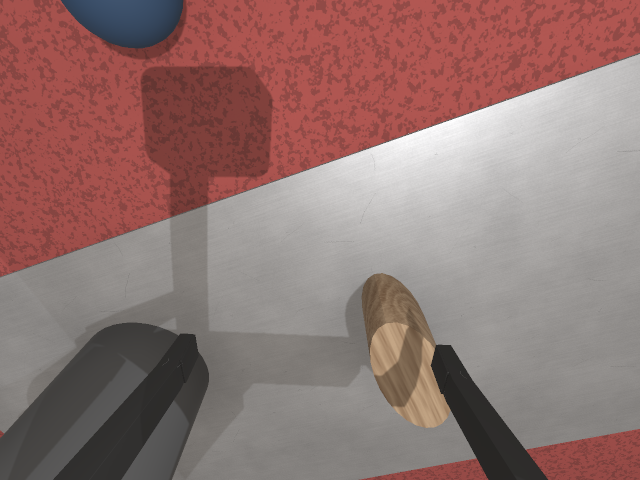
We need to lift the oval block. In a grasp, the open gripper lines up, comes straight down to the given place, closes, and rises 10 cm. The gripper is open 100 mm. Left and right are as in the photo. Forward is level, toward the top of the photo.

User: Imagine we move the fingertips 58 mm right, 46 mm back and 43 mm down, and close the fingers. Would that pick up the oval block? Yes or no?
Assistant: Yes

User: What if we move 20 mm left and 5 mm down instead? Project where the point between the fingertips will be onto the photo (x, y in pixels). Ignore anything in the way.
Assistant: [269, 341]

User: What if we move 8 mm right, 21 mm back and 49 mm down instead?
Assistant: [332, 315]
